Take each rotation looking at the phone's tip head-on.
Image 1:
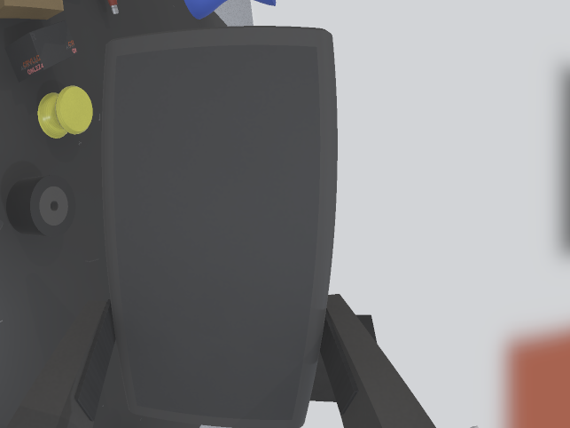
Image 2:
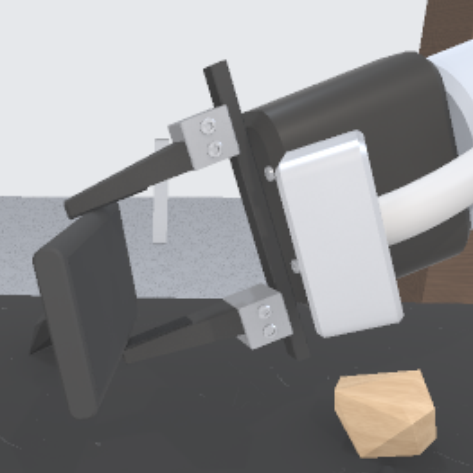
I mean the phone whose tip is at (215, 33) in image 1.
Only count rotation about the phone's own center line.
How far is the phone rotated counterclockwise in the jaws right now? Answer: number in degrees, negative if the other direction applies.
-8
